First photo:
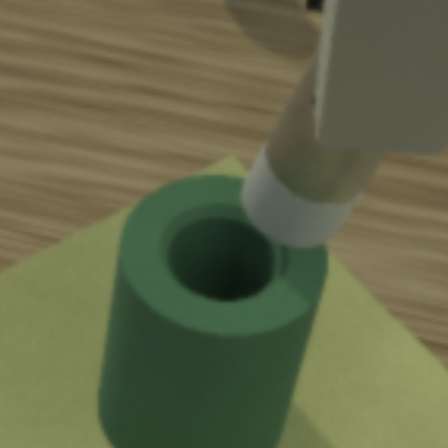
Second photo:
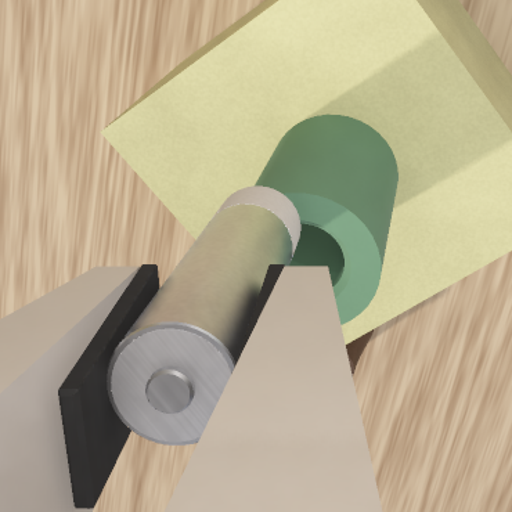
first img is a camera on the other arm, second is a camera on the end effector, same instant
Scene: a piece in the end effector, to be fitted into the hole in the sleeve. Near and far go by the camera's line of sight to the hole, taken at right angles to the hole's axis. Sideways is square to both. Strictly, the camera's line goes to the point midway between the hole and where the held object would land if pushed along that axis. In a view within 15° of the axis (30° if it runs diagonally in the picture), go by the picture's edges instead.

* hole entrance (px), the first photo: (223, 252)
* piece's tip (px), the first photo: (291, 205)
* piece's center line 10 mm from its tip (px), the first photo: (317, 161)
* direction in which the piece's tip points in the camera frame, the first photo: [-0.14, 0.51, 0.85]
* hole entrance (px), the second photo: (301, 264)
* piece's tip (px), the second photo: (258, 225)
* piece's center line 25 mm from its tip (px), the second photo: (225, 287)
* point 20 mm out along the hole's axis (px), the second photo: (275, 336)
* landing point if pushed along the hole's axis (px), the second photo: (263, 217)
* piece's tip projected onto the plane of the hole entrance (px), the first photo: (287, 219)
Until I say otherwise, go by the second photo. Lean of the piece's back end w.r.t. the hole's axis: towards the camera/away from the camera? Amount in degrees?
11 deg towards
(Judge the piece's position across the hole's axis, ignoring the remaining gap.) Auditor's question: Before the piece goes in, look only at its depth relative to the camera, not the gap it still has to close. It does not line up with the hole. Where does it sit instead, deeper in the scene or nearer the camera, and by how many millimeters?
Nearer the camera, 5.8 mm
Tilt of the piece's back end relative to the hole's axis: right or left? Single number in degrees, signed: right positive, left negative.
0
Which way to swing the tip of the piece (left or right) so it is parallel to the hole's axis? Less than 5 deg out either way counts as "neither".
neither
